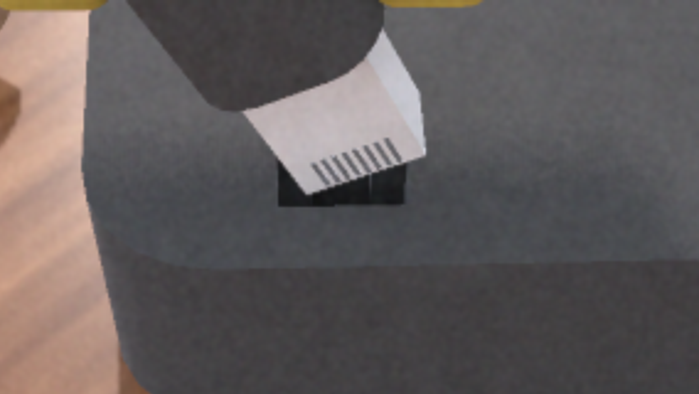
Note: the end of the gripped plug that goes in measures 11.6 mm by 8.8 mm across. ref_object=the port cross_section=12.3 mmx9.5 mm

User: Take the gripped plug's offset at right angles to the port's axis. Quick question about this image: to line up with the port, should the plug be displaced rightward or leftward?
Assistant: It should be displaced leftward.
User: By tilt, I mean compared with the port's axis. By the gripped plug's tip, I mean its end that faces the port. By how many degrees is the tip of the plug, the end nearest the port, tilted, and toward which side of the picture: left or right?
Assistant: 24° to the right
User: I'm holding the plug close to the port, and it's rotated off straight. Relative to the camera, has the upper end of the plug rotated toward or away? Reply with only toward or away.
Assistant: toward
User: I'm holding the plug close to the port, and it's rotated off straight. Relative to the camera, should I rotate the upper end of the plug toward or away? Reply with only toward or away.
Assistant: away
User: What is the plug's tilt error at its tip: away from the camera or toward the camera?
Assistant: The tip is off by 10° away from the camera.
